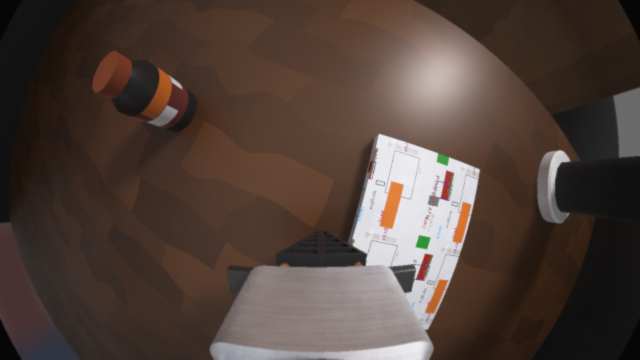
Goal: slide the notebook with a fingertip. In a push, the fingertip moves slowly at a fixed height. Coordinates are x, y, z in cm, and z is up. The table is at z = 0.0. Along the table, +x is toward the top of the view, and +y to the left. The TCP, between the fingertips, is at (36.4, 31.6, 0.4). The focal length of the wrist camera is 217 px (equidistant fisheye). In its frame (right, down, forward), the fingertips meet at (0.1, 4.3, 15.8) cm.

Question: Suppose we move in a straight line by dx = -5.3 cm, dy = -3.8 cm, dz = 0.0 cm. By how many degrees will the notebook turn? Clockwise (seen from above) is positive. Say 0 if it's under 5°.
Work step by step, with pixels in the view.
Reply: The push goes from (321, 238) to (367, 297).
In the view, it goes mostly down.
The center of mass is at (409, 245).
The push's line passes left of the center of mass.
Pushing down, left of the center of mass, turns it counterclockwise.
Answer: -22
